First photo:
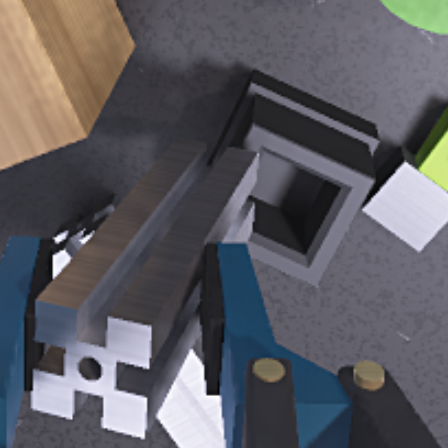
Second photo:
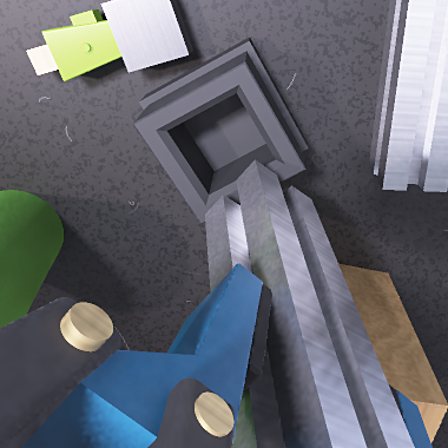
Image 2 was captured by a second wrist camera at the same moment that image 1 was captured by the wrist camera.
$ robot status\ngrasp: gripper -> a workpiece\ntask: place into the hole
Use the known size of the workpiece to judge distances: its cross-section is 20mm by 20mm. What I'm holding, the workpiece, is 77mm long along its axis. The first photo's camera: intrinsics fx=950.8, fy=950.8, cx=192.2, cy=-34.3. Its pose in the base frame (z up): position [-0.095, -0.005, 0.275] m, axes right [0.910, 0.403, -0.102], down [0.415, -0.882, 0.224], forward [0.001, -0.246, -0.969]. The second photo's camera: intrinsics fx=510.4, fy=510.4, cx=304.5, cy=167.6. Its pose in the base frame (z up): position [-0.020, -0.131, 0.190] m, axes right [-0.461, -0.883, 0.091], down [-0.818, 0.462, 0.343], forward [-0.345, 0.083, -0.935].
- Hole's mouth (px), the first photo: (285, 207)
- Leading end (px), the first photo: (214, 184)
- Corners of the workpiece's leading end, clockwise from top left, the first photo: (177, 137), (258, 151), (252, 231), (172, 215)
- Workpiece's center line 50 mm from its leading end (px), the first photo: (144, 287)
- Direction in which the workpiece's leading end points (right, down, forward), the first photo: [0.28, -0.17, 0.94]
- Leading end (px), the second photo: (259, 206)
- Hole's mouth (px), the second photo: (221, 147)
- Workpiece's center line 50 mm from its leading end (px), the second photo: (295, 356)
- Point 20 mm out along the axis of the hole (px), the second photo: (216, 175)
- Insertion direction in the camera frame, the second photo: [-0.09, -0.34, 0.93]
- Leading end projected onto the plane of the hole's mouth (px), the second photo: (259, 202)
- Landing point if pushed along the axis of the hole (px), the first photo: (215, 179)

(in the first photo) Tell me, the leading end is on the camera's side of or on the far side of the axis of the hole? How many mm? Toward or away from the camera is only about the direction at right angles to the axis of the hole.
Camera's side, 5.4 mm

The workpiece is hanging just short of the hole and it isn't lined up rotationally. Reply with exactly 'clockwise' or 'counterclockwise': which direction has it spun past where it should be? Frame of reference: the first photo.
counterclockwise

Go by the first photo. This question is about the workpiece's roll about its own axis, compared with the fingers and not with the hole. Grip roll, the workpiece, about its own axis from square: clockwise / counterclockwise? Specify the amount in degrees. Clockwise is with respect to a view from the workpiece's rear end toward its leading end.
Clockwise, 1 deg

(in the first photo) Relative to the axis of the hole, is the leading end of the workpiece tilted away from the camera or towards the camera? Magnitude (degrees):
Away, 2 deg

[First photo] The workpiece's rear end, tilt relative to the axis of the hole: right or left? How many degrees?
Left, 11 deg

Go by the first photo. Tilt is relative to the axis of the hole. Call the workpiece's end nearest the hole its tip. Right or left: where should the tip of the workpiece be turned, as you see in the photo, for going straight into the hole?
left

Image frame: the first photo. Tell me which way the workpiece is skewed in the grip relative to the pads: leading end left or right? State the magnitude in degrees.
Right, 19 deg
